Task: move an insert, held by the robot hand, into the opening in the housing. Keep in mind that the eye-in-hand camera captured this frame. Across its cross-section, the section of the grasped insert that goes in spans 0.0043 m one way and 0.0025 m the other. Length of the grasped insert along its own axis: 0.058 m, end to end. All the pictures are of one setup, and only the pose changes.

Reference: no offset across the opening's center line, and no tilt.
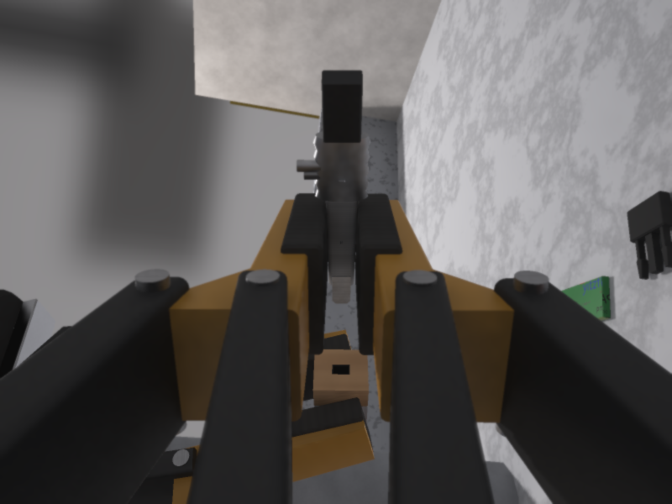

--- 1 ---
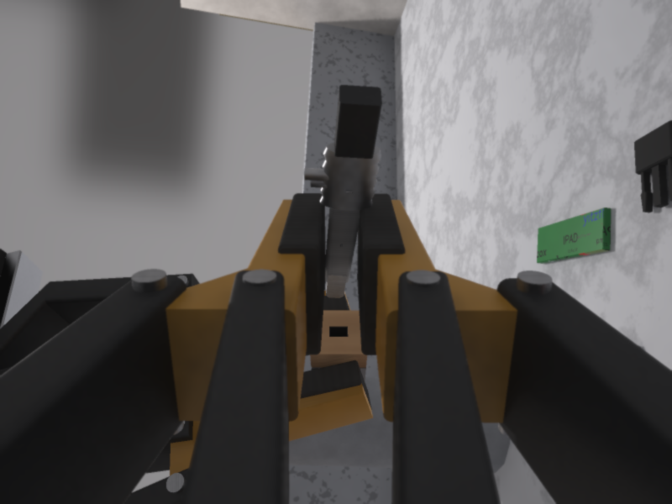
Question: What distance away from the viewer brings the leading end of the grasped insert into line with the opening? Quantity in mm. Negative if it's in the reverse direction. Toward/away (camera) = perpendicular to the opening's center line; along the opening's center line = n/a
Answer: 0

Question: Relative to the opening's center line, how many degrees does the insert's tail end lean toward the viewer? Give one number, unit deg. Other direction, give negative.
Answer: -2

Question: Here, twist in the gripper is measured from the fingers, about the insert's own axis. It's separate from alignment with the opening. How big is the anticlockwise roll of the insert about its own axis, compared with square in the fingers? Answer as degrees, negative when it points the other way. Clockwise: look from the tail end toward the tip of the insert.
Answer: 0

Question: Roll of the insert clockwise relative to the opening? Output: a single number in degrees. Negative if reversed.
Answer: 0
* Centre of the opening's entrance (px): [338, 331]
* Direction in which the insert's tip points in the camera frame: [-0.08, 0.63, 0.78]

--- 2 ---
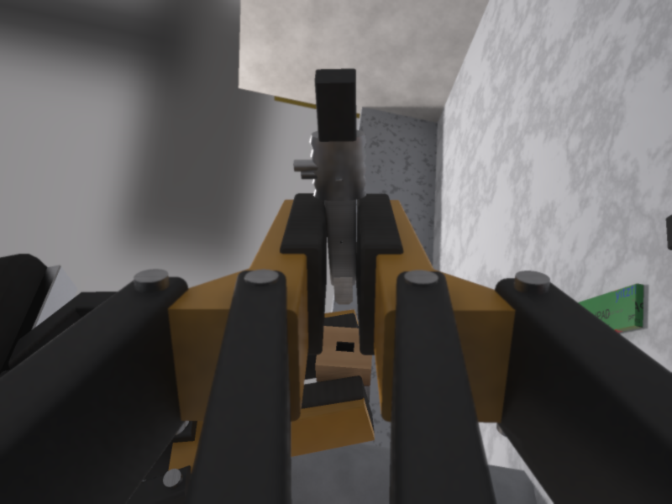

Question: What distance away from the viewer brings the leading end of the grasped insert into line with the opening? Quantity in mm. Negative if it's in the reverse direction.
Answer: 4

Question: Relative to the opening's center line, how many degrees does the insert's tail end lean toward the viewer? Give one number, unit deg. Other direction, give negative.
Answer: -1

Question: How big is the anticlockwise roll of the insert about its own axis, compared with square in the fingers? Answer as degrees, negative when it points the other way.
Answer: -1

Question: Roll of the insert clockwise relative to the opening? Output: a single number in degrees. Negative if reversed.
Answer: -4
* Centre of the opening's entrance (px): [345, 346]
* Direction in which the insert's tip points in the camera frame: [0.03, 0.72, 0.69]

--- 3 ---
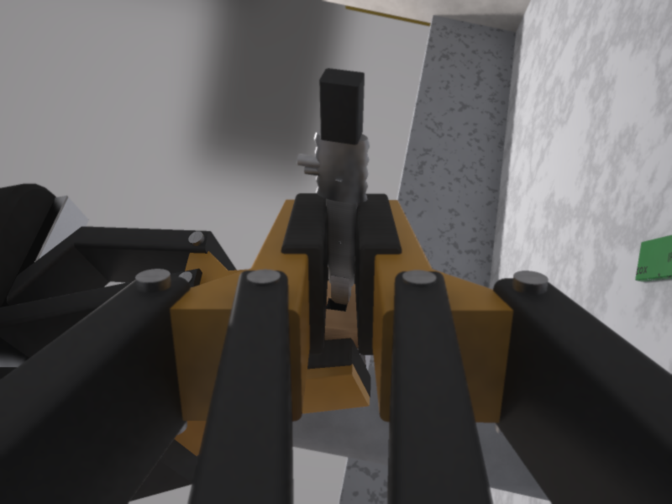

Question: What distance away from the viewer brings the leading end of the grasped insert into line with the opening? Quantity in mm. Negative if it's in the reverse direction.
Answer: 0

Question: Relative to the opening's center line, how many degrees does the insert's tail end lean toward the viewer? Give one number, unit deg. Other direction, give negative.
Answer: -7

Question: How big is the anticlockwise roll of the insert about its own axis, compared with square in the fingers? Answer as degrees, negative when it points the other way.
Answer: -14

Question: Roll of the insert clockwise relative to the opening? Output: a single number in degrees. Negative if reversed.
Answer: 3
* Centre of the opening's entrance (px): [337, 304]
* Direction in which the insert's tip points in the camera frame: [0.00, 0.71, 0.70]
